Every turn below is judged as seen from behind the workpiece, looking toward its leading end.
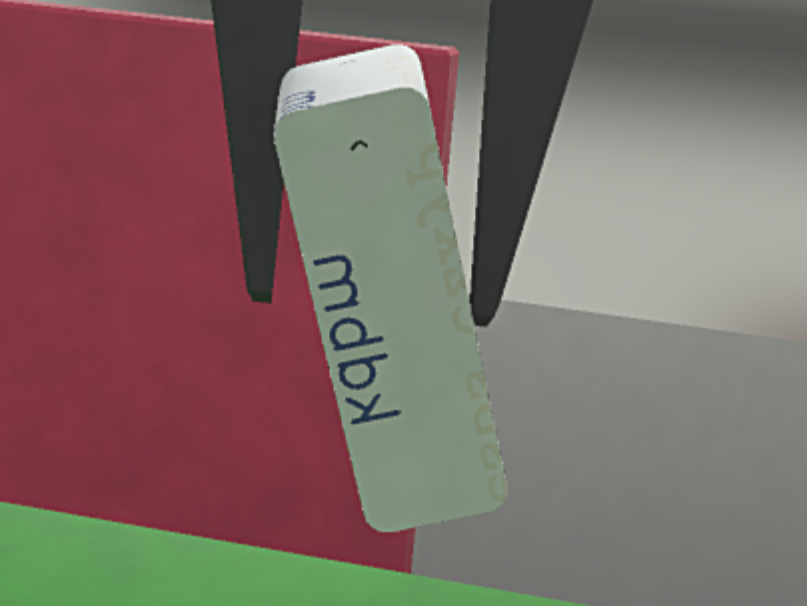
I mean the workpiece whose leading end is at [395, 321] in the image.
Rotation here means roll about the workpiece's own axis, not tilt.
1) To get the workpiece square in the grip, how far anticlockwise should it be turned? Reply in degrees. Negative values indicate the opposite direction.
19
